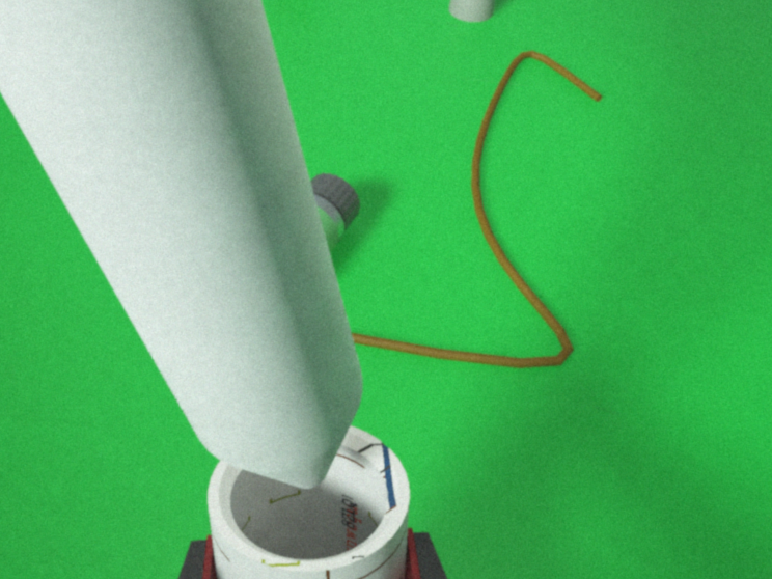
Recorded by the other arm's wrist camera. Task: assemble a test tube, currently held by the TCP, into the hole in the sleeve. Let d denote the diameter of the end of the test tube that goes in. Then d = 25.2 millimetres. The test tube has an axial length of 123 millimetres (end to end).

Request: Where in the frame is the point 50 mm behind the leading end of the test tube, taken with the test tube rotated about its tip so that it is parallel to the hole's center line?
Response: (300, 193)
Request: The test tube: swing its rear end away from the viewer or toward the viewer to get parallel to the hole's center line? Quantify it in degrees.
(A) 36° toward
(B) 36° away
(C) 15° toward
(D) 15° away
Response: D
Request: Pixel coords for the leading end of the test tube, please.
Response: (308, 471)
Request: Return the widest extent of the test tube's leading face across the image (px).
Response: 39 px
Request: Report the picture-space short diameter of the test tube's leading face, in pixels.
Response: 33 px
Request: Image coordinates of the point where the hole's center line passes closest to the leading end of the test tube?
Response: (308, 470)
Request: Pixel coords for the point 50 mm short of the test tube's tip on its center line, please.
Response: (222, 260)
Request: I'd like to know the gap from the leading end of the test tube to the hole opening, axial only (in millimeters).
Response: 3.8 mm
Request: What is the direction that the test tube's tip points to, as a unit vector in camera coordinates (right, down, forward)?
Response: [0.20, 0.67, 0.71]
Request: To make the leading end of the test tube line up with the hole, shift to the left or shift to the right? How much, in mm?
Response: left, 0.1 mm
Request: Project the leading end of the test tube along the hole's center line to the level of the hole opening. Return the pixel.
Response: (309, 487)
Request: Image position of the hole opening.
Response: (308, 487)
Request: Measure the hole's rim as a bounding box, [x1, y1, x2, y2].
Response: [229, 433, 388, 551]
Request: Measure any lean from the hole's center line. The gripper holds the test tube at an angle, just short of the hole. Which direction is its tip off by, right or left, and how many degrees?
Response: Right, 11 degrees
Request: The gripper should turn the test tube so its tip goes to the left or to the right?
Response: So the tip goes to the left.
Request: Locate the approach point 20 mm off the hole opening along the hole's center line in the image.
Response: (306, 394)
